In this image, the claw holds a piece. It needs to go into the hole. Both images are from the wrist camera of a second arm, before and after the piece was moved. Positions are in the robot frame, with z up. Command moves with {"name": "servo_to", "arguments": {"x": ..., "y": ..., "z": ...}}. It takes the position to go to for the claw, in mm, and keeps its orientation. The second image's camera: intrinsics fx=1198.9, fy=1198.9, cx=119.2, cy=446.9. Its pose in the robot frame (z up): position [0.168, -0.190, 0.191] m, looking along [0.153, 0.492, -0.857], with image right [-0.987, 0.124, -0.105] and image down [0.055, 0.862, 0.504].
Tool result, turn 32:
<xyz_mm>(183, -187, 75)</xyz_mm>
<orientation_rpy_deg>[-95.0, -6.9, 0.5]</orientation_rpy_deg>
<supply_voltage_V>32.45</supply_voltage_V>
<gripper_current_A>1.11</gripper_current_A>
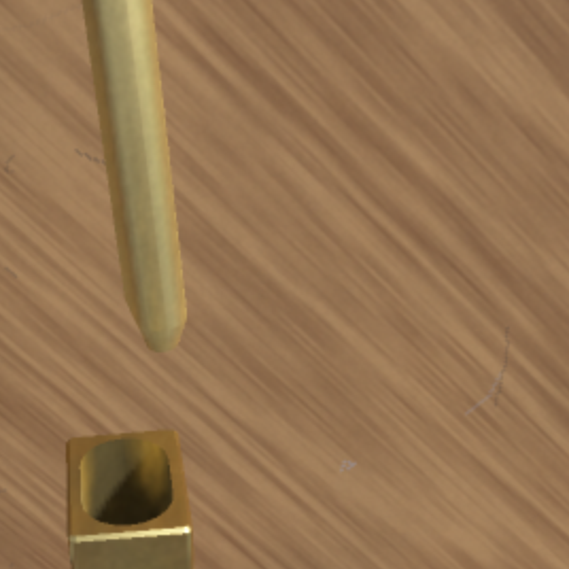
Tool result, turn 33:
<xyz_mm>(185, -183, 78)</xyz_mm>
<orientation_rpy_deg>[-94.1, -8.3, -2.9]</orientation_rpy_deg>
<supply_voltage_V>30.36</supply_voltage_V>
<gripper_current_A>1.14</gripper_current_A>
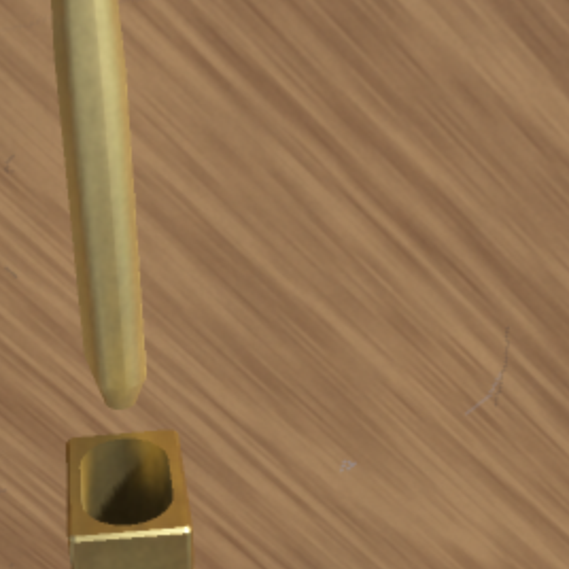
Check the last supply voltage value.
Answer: 30.36 V
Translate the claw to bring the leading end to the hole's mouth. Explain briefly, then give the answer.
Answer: Now at (185, -183, 78)
Move by (-2, 2, 16)
x: 185 - 2 = 183
y: -183 + 2 = -181
z: 78 + 16 = 94
Final answer: {"name": "servo_to", "arguments": {"x": 183, "y": -181, "z": 94}}
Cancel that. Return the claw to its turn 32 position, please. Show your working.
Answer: Now at (185, -183, 78)
Move by (-2, -4, -3)
x: 185 - 2 = 183
y: -183 - 4 = -187
z: 78 - 3 = 75
Final answer: {"name": "servo_to", "arguments": {"x": 183, "y": -187, "z": 75}}
